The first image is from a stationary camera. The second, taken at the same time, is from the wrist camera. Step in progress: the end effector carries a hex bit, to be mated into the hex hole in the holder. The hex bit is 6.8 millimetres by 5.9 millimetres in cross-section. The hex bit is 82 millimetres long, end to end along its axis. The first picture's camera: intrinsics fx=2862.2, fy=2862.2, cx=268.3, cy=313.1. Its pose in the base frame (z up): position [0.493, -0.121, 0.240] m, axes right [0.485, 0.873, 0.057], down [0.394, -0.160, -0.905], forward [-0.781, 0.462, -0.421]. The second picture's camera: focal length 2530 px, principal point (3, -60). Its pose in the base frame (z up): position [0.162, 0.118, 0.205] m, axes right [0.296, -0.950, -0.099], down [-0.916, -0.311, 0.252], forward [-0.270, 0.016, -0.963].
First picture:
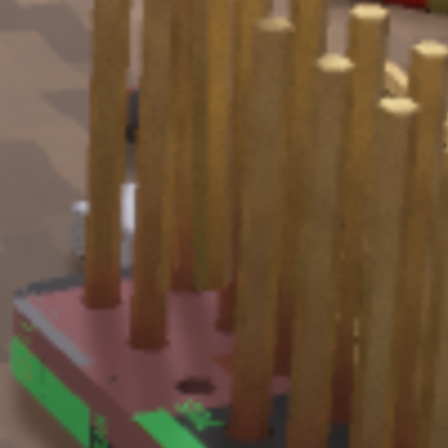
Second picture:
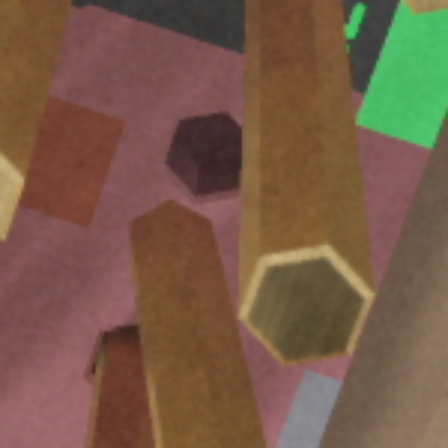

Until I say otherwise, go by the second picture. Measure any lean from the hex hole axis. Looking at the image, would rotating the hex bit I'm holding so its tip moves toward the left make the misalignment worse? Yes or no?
Yes
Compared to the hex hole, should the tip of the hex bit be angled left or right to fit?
Right.
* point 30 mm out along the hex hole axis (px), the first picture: (205, 229)
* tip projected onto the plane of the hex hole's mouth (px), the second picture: (178, 153)
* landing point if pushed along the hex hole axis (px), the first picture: (207, 381)
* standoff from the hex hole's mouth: 19 mm
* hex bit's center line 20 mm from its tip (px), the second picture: (190, 347)
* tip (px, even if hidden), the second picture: (170, 241)
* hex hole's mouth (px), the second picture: (210, 156)
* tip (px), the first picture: (212, 283)
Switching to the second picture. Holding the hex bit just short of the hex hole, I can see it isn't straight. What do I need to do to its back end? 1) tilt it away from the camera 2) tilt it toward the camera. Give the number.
1
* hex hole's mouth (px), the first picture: (196, 385)
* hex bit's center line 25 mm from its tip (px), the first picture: (212, 156)
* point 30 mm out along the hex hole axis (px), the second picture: (202, 303)
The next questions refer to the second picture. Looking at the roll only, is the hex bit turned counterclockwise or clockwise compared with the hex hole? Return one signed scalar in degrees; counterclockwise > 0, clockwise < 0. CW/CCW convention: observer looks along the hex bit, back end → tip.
19
